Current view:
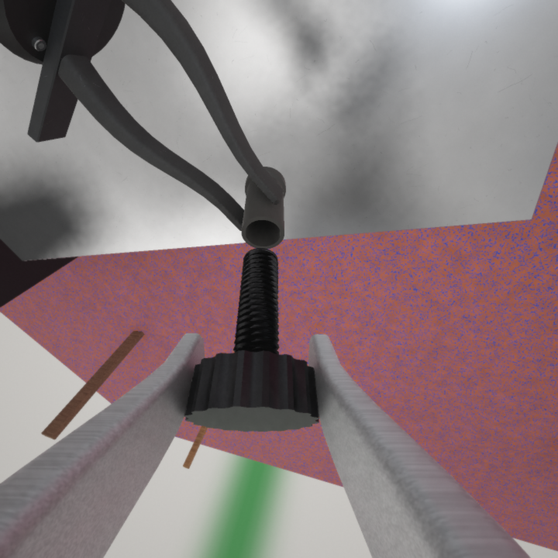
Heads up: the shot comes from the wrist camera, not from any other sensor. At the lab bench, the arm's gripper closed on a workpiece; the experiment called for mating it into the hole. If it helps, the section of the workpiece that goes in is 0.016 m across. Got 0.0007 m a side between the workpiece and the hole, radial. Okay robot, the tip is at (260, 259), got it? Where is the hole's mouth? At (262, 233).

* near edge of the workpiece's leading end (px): (261, 248)
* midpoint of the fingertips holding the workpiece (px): (256, 352)
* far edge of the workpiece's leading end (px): (260, 269)
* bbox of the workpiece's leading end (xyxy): [245, 248, 276, 269]
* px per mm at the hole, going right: 2.0
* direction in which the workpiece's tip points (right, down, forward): [0.01, -0.76, 0.64]
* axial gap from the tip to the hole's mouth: 16.8 mm
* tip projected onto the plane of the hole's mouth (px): (262, 234)
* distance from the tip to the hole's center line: 0.4 mm
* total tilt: 0°
